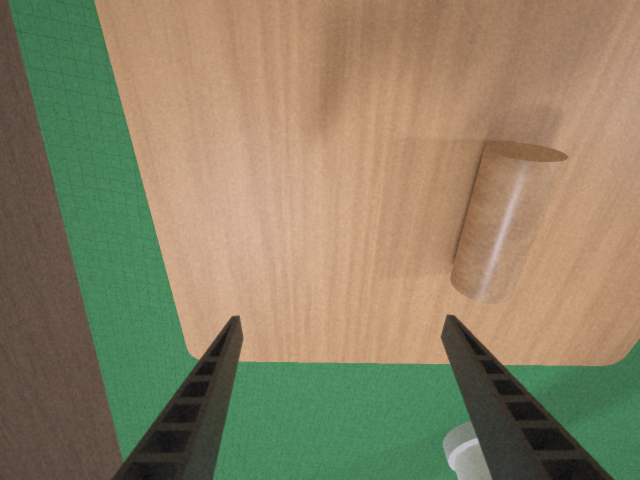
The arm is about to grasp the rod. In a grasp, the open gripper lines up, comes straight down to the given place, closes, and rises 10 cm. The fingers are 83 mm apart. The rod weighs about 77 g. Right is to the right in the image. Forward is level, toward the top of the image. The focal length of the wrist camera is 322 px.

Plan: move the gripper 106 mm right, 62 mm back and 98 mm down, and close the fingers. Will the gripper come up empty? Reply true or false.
true

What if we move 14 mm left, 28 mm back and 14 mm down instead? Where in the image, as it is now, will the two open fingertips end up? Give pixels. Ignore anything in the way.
(225, 347) and (393, 346)

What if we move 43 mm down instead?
(258, 266) and (415, 265)

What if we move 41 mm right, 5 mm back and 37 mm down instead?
(337, 281) and (496, 280)

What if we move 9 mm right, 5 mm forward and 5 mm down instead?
(265, 310) and (464, 309)

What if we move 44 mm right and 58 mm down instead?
(339, 251) and (485, 250)

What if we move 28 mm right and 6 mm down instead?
(310, 317) and (505, 316)
